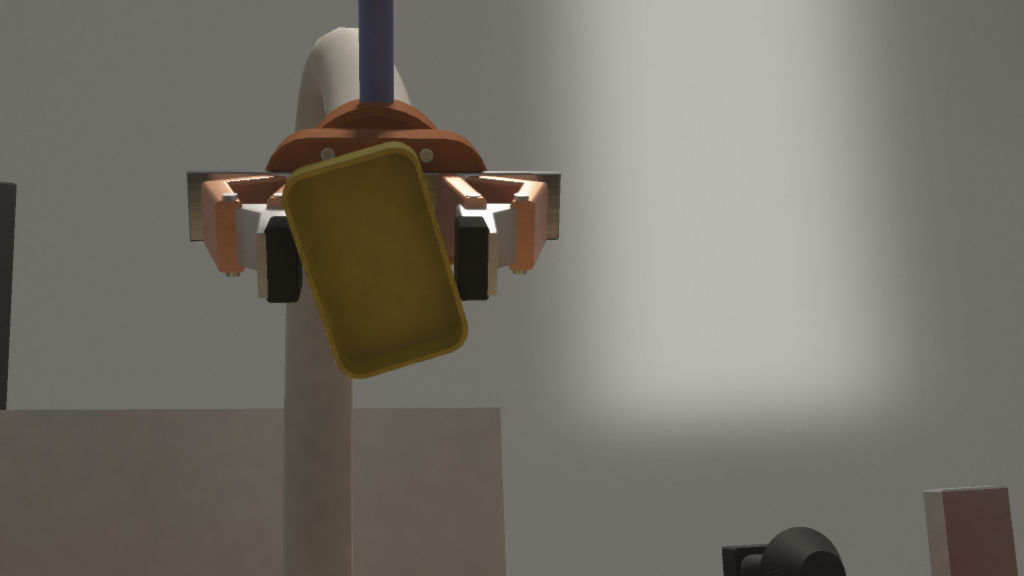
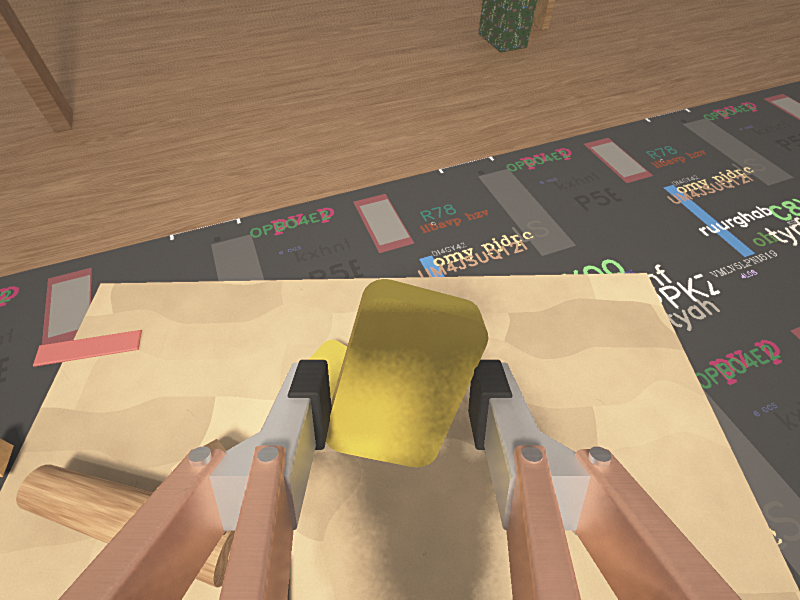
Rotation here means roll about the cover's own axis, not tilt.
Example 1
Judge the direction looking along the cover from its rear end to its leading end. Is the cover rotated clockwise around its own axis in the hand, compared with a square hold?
Yes

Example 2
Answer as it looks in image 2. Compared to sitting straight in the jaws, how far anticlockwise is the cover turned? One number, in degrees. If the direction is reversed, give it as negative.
-16

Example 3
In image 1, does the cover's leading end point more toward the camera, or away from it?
Toward

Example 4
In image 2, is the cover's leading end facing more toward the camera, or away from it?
Away
